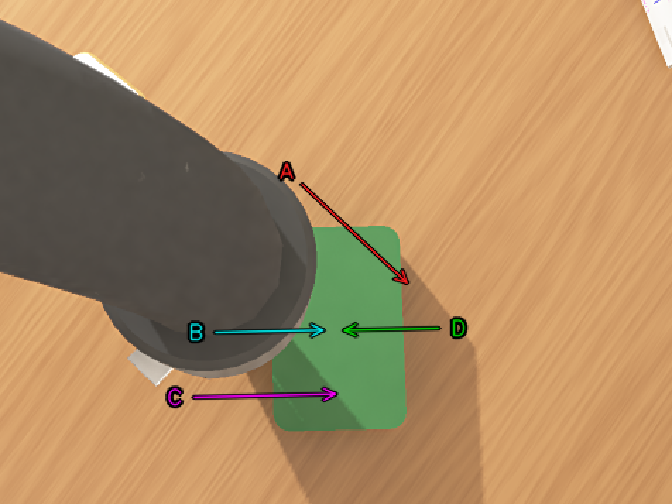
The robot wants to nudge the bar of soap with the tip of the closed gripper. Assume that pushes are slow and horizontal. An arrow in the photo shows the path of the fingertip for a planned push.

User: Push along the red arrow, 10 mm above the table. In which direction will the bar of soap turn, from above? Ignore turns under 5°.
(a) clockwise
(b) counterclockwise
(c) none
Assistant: a
